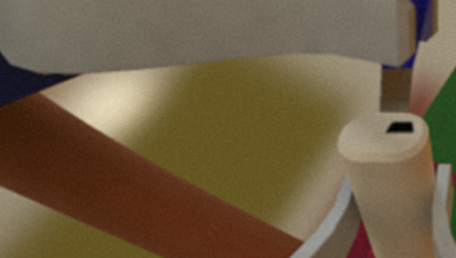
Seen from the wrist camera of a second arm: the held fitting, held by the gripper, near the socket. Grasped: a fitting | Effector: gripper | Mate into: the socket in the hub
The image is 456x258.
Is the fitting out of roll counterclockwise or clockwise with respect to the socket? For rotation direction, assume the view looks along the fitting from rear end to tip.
Counterclockwise

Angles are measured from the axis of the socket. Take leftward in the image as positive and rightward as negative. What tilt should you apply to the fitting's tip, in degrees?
-10°

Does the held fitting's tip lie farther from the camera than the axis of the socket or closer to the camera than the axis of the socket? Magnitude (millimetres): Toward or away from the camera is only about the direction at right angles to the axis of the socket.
1.5 mm closer

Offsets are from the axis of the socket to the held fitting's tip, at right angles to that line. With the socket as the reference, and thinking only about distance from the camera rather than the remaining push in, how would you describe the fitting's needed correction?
Further from the camera
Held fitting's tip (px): (393, 106)
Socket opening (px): (400, 127)
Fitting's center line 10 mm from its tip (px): (395, 79)
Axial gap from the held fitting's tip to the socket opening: 9.9 mm
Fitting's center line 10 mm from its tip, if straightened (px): (388, 79)
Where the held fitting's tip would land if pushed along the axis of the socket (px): (399, 131)
